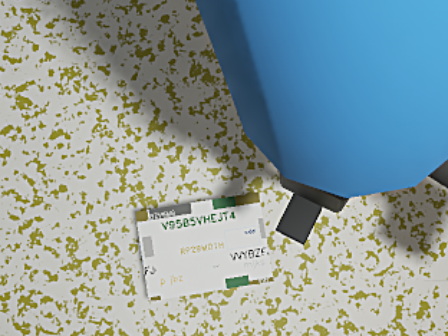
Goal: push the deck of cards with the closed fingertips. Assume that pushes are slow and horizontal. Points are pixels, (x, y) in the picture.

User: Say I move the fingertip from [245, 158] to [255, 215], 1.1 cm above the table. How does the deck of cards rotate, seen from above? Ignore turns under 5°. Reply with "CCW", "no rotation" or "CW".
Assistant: CW
